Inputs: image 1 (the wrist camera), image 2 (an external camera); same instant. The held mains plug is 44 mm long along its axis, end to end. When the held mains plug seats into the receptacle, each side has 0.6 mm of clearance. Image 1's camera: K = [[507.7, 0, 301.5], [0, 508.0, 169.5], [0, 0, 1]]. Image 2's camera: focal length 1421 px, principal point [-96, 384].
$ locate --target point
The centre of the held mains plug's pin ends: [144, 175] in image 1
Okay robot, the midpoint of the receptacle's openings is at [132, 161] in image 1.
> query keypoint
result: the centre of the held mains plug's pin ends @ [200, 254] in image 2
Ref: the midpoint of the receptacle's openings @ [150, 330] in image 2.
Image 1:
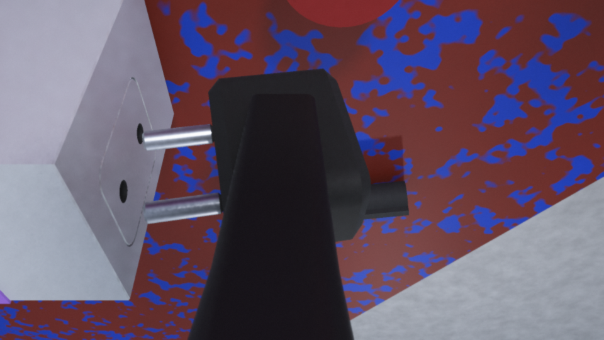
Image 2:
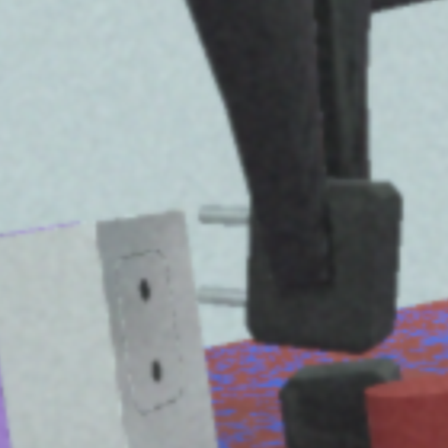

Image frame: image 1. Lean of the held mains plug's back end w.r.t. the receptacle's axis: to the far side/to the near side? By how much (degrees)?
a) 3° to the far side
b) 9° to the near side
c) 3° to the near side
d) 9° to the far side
d

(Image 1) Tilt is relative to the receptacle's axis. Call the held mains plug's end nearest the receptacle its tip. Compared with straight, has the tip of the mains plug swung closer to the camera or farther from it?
closer

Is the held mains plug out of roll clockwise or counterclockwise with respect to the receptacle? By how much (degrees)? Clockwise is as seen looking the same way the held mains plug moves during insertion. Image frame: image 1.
3° counterclockwise

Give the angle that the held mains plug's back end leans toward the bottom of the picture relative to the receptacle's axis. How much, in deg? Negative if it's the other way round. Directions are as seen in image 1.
-7

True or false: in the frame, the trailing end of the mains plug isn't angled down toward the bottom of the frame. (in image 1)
True

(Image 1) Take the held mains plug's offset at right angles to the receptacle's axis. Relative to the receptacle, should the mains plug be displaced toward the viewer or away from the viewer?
Away from the viewer

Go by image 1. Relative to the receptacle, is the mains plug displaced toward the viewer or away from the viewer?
Toward the viewer
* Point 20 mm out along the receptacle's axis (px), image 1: [213, 161]
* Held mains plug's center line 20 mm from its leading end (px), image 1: [240, 163]
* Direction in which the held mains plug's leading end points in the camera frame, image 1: [-0.98, 0.13, -0.16]
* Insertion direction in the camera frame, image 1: [-1.00, 0.00, 0.00]
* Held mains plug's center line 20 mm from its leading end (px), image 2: [282, 260]
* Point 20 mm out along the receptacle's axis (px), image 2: [232, 321]
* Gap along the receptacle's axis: 0.0092 m
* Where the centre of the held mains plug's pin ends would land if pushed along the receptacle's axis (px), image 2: [164, 259]
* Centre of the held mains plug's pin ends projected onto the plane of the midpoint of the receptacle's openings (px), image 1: [100, 175]

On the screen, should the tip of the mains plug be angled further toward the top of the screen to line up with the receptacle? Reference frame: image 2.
No

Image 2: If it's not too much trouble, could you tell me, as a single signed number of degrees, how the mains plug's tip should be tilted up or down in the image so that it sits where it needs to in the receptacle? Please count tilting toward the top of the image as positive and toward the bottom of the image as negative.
-12°

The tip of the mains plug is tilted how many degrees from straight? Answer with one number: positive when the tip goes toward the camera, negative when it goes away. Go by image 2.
-2°
